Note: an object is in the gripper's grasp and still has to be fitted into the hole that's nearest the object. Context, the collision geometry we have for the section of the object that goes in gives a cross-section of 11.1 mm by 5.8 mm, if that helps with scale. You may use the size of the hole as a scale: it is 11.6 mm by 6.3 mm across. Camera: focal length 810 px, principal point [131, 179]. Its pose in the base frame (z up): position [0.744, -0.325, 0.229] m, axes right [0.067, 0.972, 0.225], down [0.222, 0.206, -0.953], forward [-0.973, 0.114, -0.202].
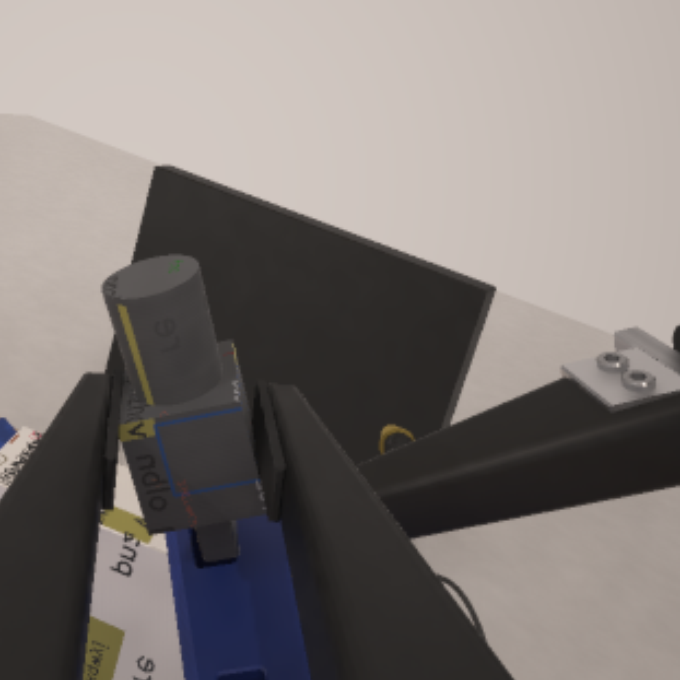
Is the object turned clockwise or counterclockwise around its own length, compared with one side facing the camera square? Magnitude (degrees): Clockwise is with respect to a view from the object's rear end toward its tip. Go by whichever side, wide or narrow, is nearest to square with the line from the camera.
clockwise, 8.0°

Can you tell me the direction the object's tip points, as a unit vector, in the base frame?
[0.00, 0.47, -0.88]

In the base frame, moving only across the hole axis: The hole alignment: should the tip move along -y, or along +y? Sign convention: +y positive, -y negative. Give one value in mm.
-1.4

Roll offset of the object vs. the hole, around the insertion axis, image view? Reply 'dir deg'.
cw 6.7

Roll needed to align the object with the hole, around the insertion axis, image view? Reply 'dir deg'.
ccw 6.7

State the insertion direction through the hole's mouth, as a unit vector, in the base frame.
[0.00, 0.36, -0.93]

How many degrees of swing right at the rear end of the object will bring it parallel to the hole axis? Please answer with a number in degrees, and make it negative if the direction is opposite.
6.9

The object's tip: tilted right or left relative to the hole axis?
right

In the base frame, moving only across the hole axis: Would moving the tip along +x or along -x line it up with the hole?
-x

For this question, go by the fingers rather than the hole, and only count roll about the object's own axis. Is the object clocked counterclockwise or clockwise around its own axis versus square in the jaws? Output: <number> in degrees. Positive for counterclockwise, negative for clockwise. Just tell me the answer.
-1.7

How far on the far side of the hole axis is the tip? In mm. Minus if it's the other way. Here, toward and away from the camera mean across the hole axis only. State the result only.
-0.7
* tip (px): [220, 536]
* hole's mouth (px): [211, 540]
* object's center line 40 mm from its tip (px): [160, 314]
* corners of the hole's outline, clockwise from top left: [188, 520], [224, 515], [236, 561], [196, 567]
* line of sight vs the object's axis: 52.2°
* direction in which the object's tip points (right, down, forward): [0.25, 0.94, 0.23]
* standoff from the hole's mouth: 1.0 mm
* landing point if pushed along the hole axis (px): [221, 541]
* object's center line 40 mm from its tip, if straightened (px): [191, 307]
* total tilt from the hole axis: 6.9°
